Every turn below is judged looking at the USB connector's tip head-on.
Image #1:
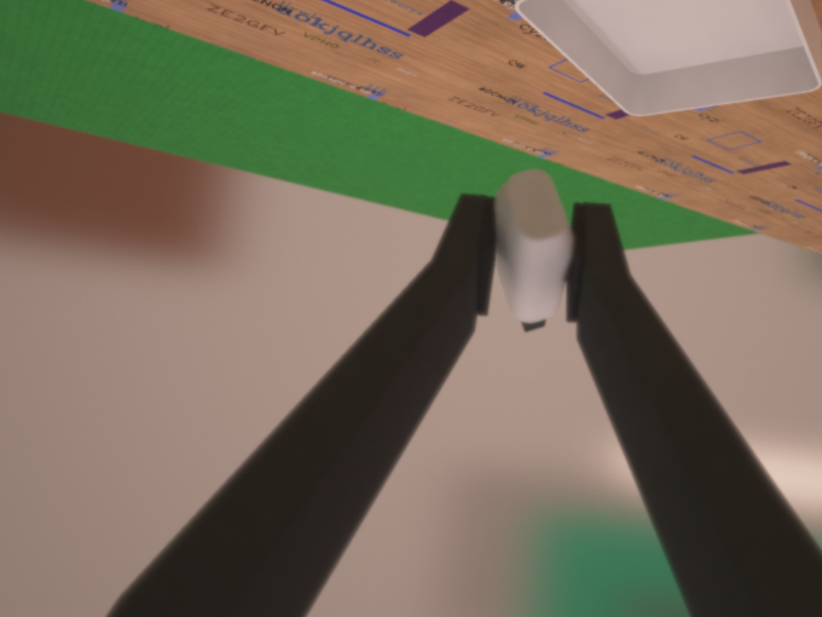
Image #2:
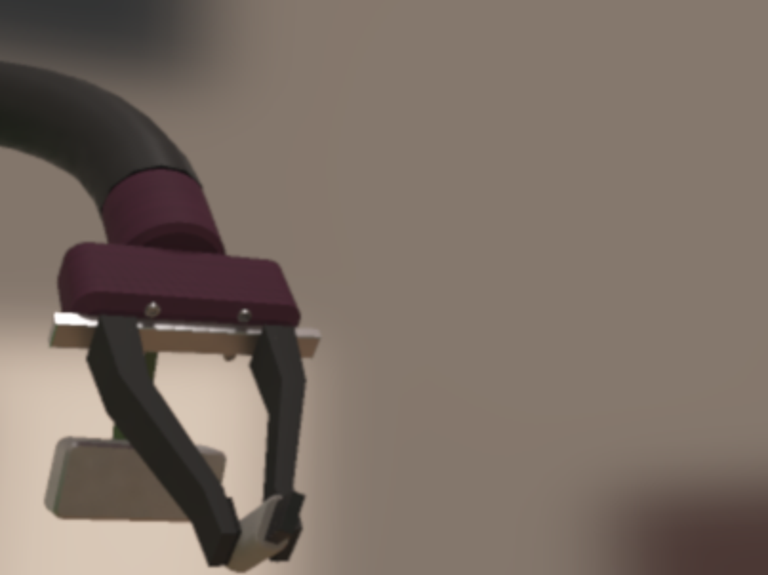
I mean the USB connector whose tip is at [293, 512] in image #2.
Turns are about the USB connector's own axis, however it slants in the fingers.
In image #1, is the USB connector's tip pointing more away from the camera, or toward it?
Away

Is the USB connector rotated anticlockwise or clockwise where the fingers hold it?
Clockwise

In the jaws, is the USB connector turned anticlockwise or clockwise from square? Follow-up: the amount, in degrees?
Clockwise, 22°
